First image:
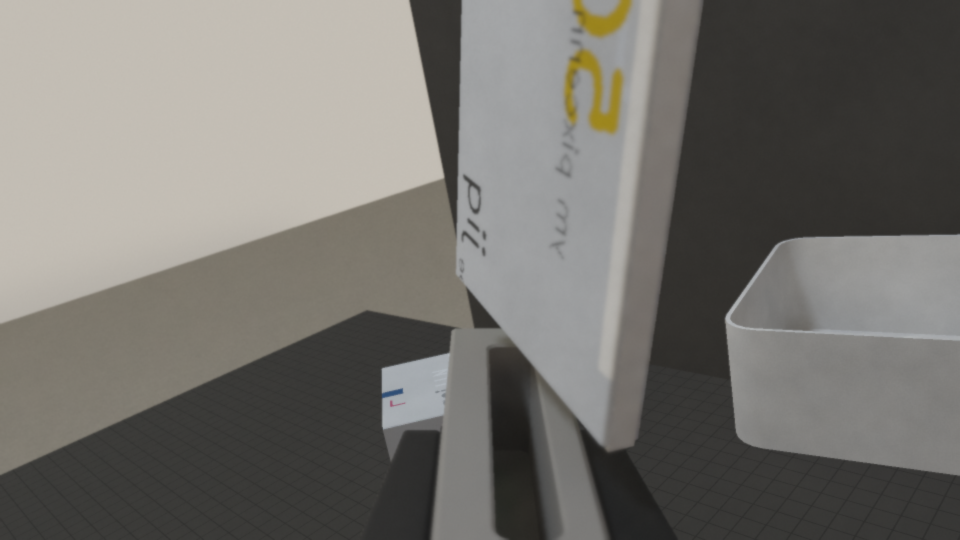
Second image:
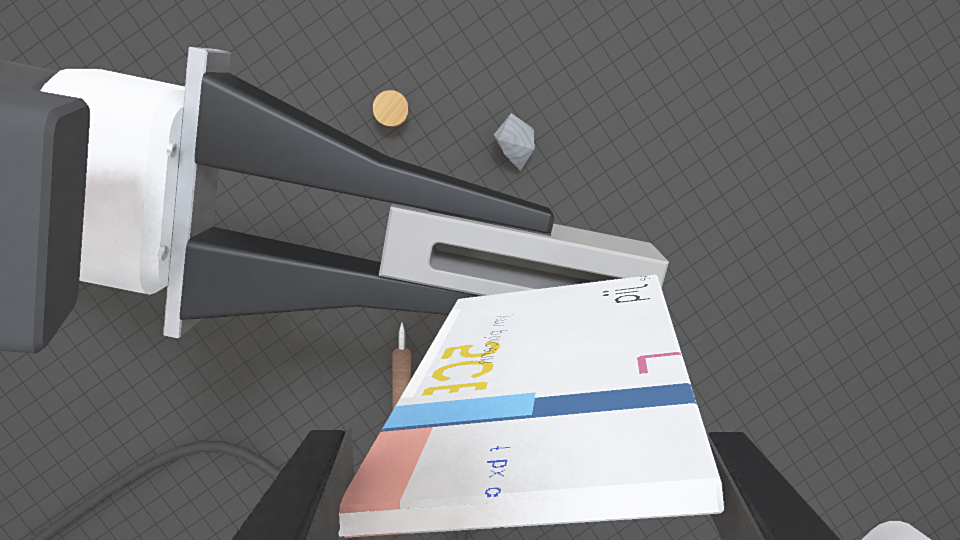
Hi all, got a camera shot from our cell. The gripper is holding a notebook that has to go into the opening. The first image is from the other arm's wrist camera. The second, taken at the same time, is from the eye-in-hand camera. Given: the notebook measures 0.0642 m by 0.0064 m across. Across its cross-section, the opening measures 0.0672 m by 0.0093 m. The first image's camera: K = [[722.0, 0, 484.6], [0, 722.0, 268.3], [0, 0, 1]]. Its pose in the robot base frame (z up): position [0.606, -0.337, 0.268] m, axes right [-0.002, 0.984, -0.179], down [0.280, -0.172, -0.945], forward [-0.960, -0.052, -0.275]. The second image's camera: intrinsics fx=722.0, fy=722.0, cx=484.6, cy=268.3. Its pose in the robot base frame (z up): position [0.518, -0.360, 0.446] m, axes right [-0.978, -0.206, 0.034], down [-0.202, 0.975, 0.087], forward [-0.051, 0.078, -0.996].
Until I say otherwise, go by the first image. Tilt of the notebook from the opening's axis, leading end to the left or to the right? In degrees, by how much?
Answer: left, 2°
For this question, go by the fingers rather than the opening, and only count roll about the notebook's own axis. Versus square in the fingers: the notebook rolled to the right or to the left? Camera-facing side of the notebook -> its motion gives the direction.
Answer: right
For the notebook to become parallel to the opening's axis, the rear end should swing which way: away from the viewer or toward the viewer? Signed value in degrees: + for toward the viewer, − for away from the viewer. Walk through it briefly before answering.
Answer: If it were straight, the notebook would be seen about 68° from end-on
It's seen about 60° from end-on
Its rear end leans 68 - 60 = 8° toward the viewer, so its leading end points away from the viewer
So: -8
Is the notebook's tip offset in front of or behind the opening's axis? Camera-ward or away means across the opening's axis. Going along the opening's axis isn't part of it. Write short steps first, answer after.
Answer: The first image: leading end at (529, 344), opening at (517, 416)
The second image: leading end at (556, 295), opening at (529, 274)
Let g be the gap along the axis, d the offset away from the first image's camera, and s the offset to the right in the first image
s ≈ 1.8 mm
In the first image it looks 13.2 mm out along the axis: 0.88 g + 0.47 d = 13.2
In the second image it looks 6.8 mm across the axis (right is positive): 0.89 d - 0.46 s = 6.8
Solving: g = 10.4 mm, d = 8.6 mm
So: behind
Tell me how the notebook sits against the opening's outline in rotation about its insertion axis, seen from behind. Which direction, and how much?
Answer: Counterclockwise, 21 degrees
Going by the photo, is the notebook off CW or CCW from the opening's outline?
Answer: It's off 21° CCW.
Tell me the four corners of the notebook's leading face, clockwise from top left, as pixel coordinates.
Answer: (459, 276), (478, 274), (632, 443), (606, 449)
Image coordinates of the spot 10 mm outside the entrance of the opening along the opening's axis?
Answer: (518, 364)
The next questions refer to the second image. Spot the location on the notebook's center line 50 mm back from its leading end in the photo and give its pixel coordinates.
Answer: (546, 354)
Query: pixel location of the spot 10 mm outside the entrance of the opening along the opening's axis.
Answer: (531, 283)
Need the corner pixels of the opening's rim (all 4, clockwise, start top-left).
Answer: (433, 241), (631, 280), (624, 306), (428, 268)
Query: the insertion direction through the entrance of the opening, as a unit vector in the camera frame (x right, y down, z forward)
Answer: [0.00, -0.26, 0.96]
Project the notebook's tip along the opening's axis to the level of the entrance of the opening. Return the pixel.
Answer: (553, 286)
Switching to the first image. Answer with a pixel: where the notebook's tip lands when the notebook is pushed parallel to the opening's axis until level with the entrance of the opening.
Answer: (528, 395)
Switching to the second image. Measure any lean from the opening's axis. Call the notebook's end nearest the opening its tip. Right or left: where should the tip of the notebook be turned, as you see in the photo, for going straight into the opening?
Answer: left
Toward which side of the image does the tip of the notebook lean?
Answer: Right
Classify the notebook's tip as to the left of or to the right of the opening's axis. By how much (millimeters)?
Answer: right, 6.6 mm
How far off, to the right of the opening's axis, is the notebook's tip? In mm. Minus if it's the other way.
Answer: 6.6
